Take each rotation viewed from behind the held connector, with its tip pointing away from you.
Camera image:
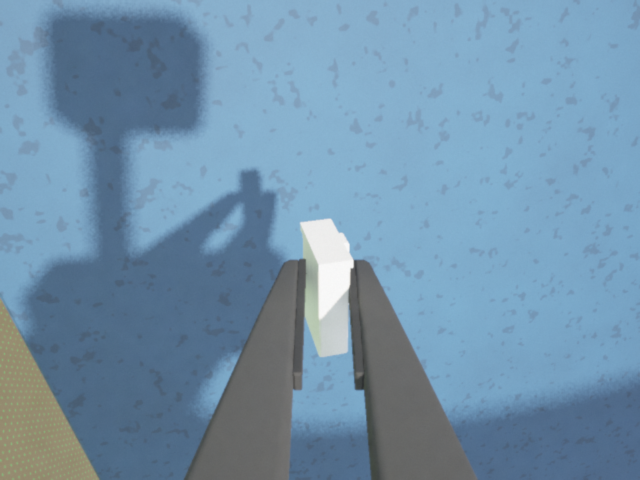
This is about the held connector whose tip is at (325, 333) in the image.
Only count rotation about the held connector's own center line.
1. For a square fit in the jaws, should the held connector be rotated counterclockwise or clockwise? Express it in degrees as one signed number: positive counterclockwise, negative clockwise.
-14
